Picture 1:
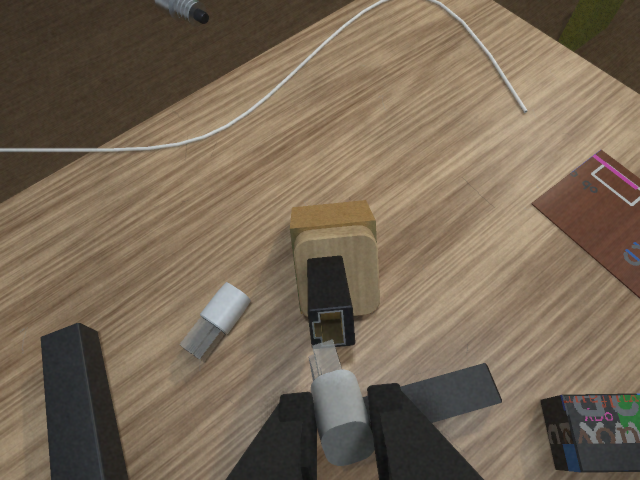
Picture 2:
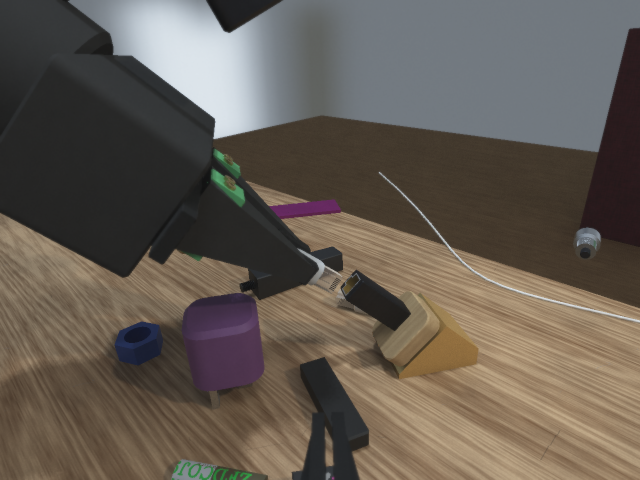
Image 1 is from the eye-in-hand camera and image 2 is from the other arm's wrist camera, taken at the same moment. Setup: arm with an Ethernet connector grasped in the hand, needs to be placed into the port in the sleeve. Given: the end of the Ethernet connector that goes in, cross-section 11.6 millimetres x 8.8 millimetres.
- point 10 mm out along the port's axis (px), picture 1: (333, 346)
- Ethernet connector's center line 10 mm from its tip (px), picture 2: (322, 276)
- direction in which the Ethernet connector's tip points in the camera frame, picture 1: [-0.14, -0.39, 0.91]
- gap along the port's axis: 7.0 mm
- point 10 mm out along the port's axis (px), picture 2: (338, 276)
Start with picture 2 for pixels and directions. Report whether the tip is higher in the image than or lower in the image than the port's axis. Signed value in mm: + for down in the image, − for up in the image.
4.6
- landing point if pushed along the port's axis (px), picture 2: (343, 289)
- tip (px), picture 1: (327, 356)
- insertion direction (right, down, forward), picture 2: [0.74, 0.52, 0.42]
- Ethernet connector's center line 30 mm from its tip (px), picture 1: (345, 432)
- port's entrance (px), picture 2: (351, 284)
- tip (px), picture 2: (335, 283)
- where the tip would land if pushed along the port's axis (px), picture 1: (326, 343)
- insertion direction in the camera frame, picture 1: [-0.03, -0.36, 0.93]
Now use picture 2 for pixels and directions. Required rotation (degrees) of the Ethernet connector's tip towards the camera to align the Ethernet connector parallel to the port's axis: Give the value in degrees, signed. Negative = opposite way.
5
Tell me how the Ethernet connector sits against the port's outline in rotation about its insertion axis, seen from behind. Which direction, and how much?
Counterclockwise, 10 degrees
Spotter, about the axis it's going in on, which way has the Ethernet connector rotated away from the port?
Counterclockwise
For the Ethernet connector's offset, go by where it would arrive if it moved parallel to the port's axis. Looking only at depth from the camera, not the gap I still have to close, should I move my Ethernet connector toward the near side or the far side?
Toward the near side.
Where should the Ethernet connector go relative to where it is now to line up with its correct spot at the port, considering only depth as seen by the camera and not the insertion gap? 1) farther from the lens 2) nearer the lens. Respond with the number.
2
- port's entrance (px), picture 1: (331, 328)
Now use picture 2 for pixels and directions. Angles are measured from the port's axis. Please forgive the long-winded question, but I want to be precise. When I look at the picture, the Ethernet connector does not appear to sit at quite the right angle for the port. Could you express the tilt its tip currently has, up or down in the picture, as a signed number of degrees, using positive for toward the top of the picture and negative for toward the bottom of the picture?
+4°
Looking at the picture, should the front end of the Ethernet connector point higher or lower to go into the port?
lower
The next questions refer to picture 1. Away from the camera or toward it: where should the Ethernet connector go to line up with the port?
Toward it
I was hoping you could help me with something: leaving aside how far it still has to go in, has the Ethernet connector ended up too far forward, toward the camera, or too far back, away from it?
back
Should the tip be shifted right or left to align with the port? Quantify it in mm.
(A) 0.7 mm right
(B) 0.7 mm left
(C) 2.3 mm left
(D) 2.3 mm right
D
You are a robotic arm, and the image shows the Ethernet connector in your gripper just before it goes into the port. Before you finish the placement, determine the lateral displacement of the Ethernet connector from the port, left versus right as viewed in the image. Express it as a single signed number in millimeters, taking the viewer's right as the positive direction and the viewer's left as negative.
-2.3 mm
